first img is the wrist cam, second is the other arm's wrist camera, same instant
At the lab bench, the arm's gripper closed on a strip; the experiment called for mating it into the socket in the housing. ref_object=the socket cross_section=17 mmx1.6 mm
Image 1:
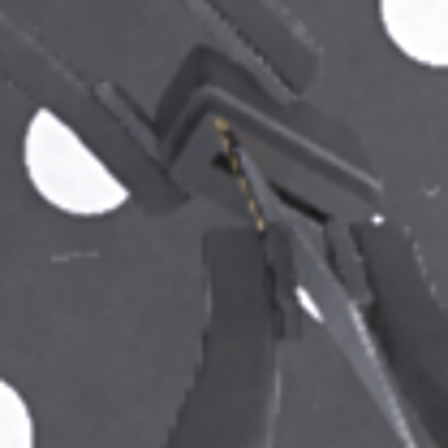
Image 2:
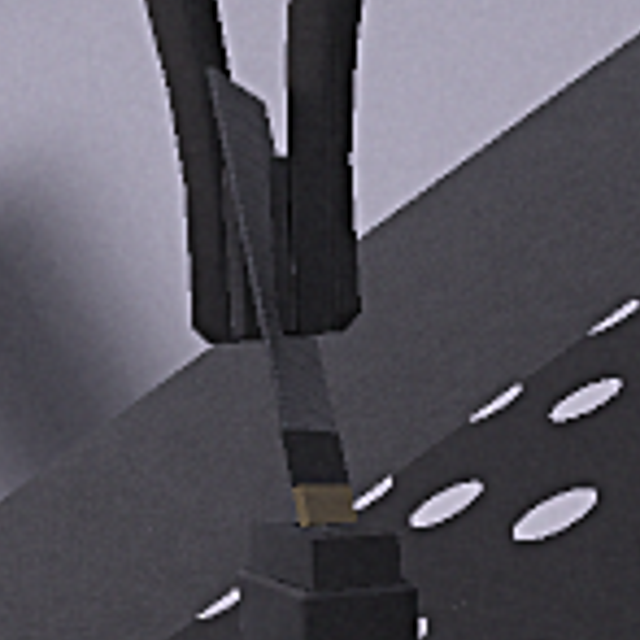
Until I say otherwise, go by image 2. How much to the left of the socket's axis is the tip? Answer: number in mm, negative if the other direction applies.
-1.4
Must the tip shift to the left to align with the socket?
yes
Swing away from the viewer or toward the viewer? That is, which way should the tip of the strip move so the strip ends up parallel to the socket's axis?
away
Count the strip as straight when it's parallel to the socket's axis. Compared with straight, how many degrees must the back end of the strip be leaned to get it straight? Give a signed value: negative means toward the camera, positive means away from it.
-7°
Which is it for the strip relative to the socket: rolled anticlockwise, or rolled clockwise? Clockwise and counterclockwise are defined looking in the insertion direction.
clockwise
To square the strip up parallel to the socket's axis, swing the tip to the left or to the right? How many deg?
left, 8 deg
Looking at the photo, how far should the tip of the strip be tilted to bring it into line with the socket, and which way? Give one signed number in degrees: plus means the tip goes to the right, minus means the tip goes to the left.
-8°
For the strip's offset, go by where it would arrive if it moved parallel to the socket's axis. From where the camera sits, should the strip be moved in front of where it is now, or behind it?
behind
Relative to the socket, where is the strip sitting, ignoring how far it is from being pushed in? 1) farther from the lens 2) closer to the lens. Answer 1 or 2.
2
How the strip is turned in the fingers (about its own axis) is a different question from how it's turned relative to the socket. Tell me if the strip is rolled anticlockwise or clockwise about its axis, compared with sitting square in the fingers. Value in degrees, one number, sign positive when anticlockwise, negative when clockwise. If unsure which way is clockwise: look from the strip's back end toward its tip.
+21
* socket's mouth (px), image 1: (274, 192)
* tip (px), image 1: (242, 176)
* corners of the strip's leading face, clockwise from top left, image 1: (213, 120), (221, 116), (271, 231), (263, 234)
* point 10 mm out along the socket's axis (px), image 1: (281, 226)
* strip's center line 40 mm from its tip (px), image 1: (347, 328)
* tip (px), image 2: (330, 523)
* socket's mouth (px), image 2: (318, 528)
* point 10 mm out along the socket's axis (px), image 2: (312, 436)
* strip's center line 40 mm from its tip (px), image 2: (254, 168)
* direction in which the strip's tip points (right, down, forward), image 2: [0.19, 0.96, -0.19]
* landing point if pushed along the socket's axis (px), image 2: (331, 531)
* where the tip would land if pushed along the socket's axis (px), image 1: (242, 173)
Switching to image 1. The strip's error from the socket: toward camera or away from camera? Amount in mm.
Toward camera, 3.2 mm.
